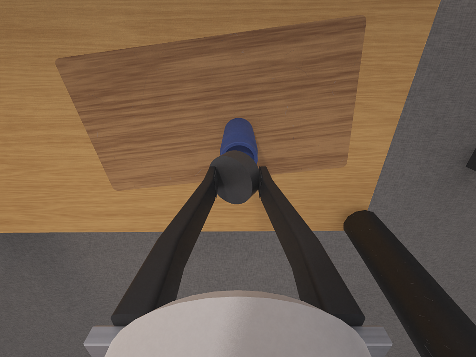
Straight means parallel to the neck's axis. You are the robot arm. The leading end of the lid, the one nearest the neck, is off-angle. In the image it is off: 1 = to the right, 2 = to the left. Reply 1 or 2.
1
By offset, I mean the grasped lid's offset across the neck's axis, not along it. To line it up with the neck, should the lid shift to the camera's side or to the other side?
the other side
